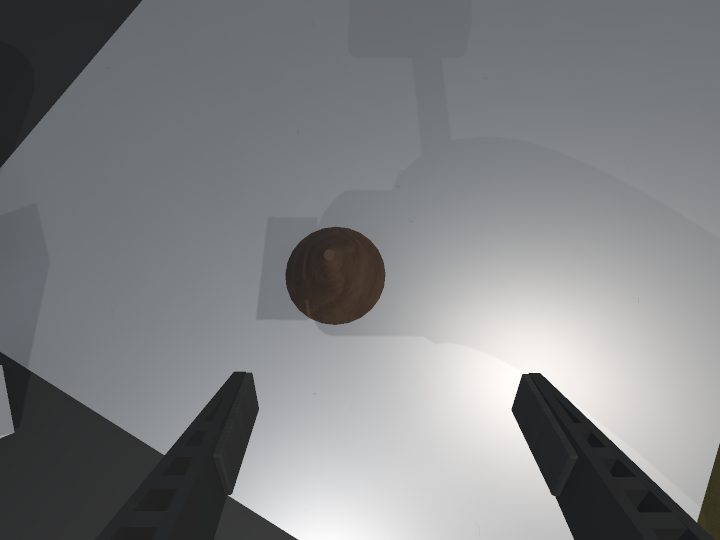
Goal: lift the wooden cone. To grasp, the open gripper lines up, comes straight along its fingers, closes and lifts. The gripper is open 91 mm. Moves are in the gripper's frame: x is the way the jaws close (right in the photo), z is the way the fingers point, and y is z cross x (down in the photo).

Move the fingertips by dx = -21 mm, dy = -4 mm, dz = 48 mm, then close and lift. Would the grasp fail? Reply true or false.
true

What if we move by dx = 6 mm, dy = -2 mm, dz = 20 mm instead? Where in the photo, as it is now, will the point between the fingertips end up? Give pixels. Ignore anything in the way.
(397, 349)

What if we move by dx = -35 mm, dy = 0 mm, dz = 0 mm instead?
(285, 390)

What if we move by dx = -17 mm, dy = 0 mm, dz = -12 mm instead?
(336, 419)

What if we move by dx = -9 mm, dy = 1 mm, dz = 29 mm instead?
(360, 340)

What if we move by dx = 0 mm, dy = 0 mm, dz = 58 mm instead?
(378, 300)
